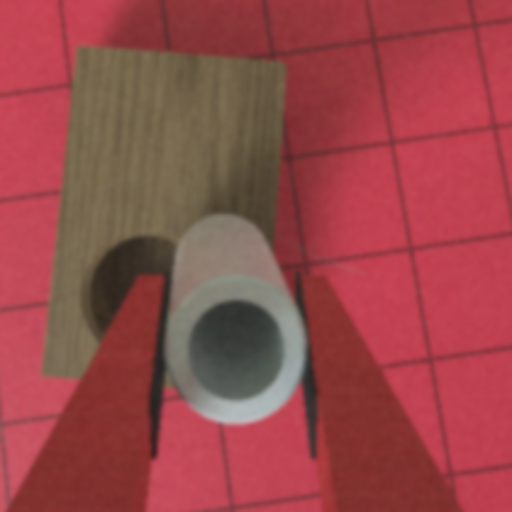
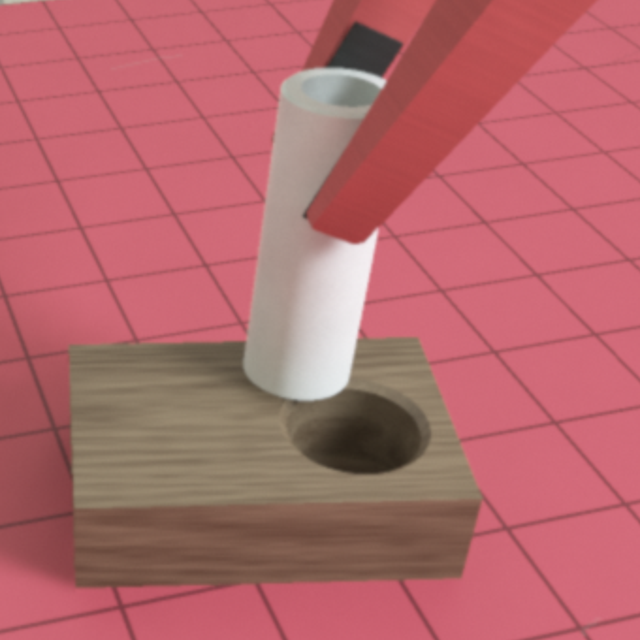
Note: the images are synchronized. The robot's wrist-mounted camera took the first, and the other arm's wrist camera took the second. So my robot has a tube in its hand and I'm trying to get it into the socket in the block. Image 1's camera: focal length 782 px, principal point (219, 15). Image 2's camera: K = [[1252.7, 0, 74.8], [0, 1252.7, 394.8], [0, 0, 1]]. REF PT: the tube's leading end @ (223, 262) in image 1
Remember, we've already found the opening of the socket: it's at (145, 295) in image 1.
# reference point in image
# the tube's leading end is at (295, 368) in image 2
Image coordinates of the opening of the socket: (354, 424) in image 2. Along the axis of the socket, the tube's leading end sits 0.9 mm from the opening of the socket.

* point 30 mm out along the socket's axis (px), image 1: (130, 324)
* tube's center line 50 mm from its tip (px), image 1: (231, 318)
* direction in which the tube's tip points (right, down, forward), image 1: [-0.03, 0.10, 0.99]
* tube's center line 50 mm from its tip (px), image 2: (328, 173)
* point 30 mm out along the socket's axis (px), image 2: (372, 313)
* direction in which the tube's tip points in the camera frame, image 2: [-0.03, 0.81, 0.59]
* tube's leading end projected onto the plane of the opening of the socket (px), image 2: (295, 372)
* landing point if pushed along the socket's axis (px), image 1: (223, 261)
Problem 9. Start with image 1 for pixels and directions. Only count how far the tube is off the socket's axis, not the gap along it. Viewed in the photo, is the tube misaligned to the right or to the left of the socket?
Right
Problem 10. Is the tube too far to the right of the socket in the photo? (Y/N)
Y
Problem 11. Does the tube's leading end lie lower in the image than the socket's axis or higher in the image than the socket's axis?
higher
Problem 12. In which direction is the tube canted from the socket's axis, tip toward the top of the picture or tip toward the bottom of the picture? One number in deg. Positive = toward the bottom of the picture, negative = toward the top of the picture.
-3
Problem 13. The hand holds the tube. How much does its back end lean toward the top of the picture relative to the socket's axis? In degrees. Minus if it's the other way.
-3
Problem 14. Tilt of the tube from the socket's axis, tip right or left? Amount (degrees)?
left, 2°
